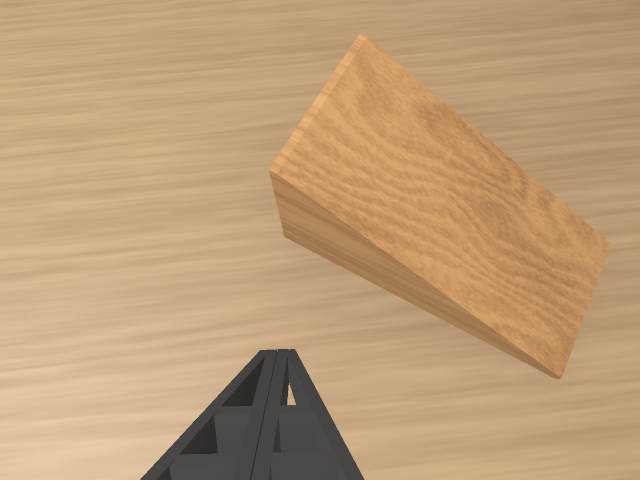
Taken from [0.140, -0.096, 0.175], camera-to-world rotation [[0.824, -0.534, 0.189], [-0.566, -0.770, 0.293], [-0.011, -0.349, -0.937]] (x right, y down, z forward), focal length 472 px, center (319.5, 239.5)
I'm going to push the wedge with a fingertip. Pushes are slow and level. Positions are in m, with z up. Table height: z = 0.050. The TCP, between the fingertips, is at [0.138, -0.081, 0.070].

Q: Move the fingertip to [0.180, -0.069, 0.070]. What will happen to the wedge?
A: It slides along with almost no turn.
